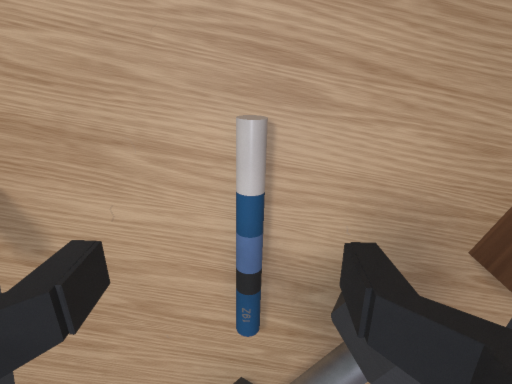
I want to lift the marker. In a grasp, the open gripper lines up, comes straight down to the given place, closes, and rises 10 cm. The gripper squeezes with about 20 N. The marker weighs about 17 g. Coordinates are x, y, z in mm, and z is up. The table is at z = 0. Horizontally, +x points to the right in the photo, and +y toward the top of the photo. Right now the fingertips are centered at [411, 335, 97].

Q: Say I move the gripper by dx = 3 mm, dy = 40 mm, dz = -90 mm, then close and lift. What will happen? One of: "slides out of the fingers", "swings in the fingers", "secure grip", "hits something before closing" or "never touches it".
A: never touches it

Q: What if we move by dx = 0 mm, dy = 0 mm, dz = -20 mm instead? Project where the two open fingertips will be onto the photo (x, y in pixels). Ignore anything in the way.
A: [133, 227] and [327, 229]

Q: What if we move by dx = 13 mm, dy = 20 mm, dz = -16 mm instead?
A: [163, 176] and [379, 177]
